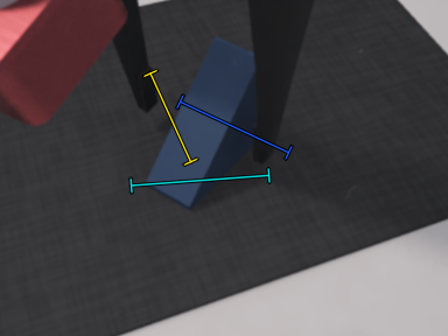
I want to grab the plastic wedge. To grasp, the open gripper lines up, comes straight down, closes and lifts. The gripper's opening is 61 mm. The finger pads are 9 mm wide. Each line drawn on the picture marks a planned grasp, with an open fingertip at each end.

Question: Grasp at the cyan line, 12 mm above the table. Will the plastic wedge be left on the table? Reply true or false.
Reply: true
